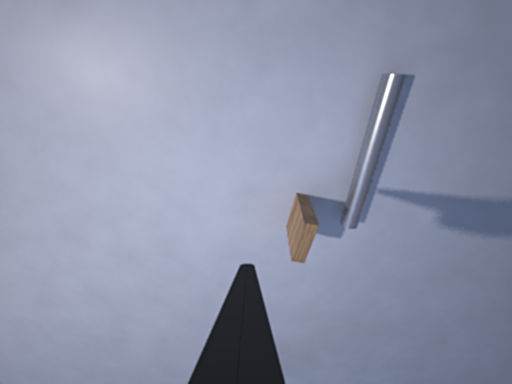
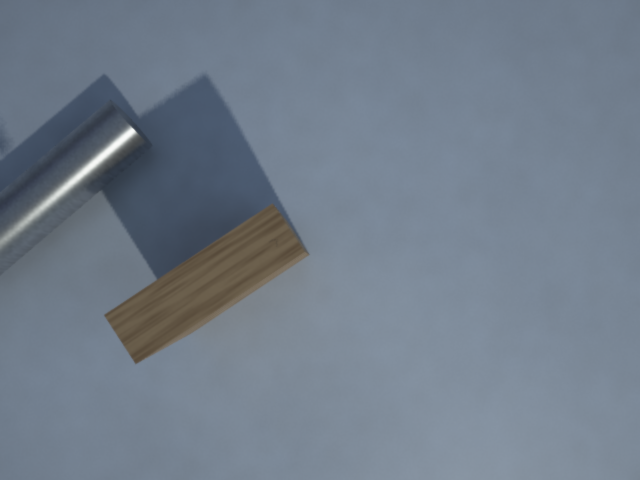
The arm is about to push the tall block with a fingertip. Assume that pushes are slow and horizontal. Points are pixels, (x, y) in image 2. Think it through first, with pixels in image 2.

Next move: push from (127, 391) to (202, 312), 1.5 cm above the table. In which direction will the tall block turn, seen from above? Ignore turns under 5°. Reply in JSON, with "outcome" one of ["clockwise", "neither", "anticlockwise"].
Center of mass: (225, 279)
The line of the push goes through the center of mass.
That leaves almost no lever to turn it.
Answer: {"outcome": "neither"}
